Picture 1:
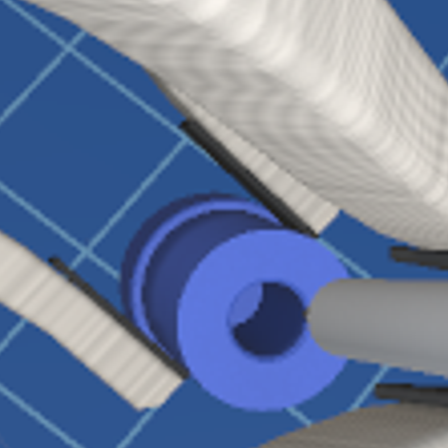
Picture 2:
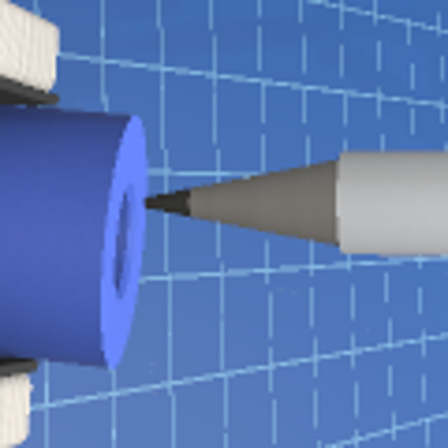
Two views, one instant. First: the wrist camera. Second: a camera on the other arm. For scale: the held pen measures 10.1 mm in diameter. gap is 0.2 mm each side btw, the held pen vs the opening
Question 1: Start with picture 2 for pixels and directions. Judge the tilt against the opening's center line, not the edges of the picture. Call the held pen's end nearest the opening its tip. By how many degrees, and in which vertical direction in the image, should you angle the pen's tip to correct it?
5.2° up
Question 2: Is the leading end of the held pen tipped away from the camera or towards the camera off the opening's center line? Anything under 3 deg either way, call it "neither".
away
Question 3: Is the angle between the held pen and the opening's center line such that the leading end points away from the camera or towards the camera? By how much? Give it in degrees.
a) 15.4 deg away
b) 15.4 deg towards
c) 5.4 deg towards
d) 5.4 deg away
d
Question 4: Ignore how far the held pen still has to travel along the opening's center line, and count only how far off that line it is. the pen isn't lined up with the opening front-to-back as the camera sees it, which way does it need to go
forward, toward the camera
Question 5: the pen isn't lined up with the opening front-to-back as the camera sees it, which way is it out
back, away from the camera
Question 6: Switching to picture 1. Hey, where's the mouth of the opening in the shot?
[269, 320]
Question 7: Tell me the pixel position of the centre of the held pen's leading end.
[306, 313]
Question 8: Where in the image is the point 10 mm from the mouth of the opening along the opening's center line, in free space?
[287, 332]
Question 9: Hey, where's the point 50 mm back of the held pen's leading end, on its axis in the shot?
[420, 325]
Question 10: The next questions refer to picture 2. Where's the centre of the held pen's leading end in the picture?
[144, 202]
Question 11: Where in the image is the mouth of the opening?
[125, 241]
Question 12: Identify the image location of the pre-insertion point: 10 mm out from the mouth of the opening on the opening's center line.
[225, 251]
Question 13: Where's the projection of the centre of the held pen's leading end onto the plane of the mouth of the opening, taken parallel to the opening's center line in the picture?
[133, 201]
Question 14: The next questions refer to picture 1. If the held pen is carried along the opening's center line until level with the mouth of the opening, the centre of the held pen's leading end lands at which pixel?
[304, 312]
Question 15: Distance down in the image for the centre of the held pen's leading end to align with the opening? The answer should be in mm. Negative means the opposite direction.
0.8
